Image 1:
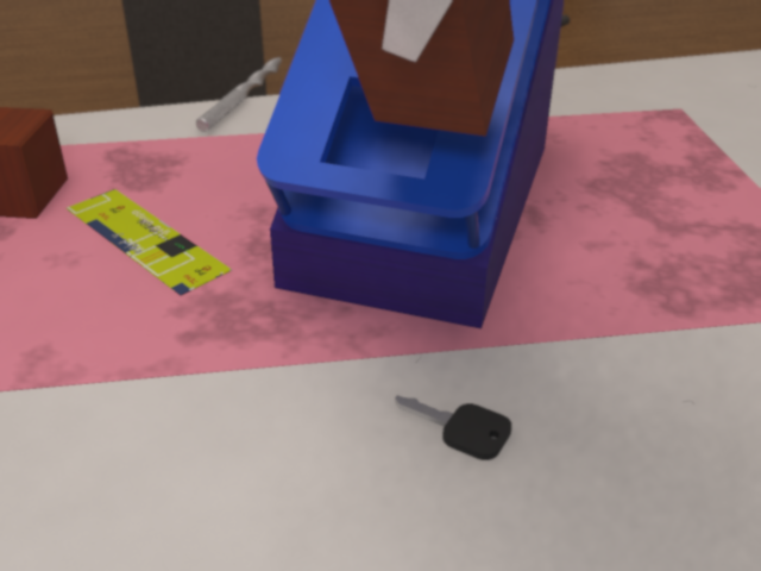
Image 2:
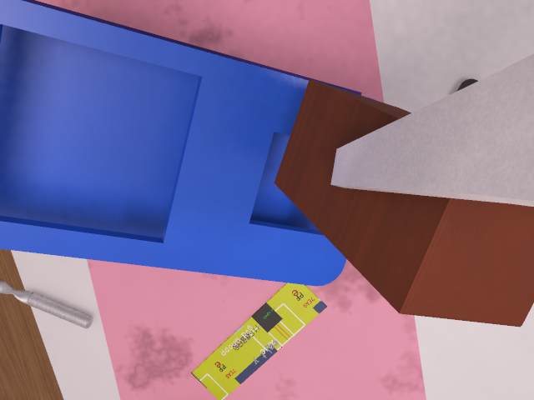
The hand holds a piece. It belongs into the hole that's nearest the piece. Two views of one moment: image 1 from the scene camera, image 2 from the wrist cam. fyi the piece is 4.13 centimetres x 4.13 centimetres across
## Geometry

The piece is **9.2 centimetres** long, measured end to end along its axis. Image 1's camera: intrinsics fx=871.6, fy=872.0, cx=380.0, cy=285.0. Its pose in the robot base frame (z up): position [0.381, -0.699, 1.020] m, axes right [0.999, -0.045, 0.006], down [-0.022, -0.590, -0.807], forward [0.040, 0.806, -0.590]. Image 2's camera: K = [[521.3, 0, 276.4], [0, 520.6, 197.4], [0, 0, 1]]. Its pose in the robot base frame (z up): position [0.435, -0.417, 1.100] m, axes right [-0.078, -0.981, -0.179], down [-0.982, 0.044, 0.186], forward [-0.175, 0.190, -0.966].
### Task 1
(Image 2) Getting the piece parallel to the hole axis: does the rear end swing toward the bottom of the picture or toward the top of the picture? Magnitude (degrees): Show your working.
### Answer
Tip at [336, 144]
50 mm back along its center line: [406, 189]
If it were straight, that would be at [402, 178]
The difference has a component of 11.2 px toward the bottom of the picture
At about 3.11 px/mm, that's 11.2 / 3.11 = 3.6 mm
Its rear end leans asin(3.6 / 50) = 4° that way, so its tip points toward the top of the picture
So: Up, 4°
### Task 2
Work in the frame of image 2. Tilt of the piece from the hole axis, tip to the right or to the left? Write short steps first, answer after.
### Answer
Tip at [336, 144]
50 mm back along its center line: [406, 189]
If it were straight, that would be at [402, 178]
The difference has a component of 4.7 px to the right
At about 2.87 px/mm, that's 4.7 / 2.87 = 1.6 mm
Its rear end leans asin(1.6 / 50) = 2° that way, so its tip points to the left
So: Left
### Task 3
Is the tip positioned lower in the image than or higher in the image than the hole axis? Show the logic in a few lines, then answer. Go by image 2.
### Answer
Tip at [336, 144], hole at [304, 187]
Gap along the axis ≈ 26.2 mm
Pushed straight in, it lands at [311, 131]
Its miss has a component of 55.3 px toward the top of the picture
Scale that way ≈ 2.18 px/mm
Offset = 55.3 / 2.18 = 25.4 mm
So: Higher
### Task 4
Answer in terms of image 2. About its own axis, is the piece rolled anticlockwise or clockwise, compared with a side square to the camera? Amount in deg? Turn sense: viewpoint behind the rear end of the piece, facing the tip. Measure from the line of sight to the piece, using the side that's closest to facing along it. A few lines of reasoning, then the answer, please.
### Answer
Across its tip, its midline runs from [319, 189] to [353, 96]
Square to the camera, that would run from [309, 185] to [363, 101]
So it's rolled about 15° anticlockwise
So: Anticlockwise, 15°
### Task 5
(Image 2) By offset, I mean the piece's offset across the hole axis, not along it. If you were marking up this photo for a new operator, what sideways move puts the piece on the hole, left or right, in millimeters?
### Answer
Left, 2.8 mm
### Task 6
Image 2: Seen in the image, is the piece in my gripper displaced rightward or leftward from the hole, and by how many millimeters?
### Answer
Rightward, 2.8 mm
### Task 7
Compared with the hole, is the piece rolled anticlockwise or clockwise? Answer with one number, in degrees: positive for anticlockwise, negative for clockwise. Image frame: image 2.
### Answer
-2
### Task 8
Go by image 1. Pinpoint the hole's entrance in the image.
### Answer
[385, 125]
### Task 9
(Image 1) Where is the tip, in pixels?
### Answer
[445, 82]
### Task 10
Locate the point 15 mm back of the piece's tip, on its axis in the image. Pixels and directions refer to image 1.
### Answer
[438, 56]
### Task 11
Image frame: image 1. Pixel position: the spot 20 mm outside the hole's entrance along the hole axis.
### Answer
[378, 93]
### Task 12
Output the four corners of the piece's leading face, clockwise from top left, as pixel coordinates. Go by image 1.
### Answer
[409, 33], [510, 44], [483, 134], [379, 120]
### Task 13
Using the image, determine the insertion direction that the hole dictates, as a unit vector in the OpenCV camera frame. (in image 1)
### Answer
[0.14, 0.43, 0.89]
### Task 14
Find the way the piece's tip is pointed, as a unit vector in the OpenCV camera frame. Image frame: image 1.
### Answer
[0.21, 0.40, 0.89]
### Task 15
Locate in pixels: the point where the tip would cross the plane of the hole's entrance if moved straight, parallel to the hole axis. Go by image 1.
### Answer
[450, 125]
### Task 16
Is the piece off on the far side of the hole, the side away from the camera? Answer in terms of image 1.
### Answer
No
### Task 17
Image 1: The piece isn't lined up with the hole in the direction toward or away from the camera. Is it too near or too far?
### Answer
Too near
